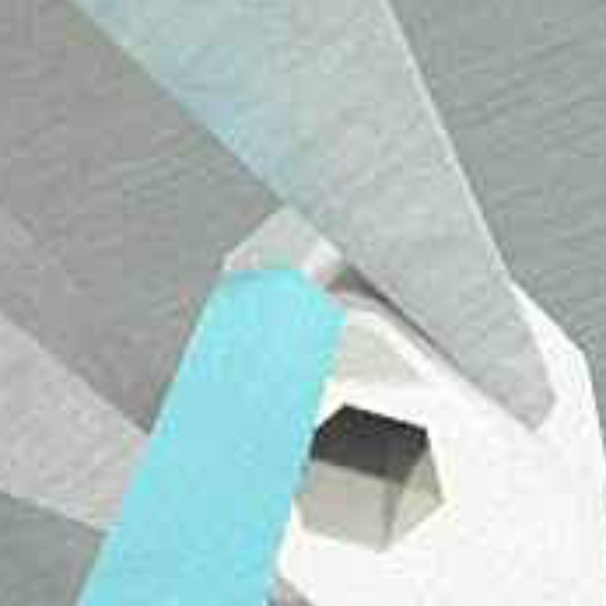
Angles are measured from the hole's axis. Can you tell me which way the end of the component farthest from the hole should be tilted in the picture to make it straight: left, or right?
Right
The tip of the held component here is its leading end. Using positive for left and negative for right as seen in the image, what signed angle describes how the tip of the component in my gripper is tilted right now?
-5°
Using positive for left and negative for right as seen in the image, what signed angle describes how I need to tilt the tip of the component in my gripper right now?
5°
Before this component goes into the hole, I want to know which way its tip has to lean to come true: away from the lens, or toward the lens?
Away from the lens
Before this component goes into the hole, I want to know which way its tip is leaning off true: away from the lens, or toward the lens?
Toward the lens
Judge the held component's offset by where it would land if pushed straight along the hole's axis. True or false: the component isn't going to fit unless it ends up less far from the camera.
False
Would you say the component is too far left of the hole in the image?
Yes
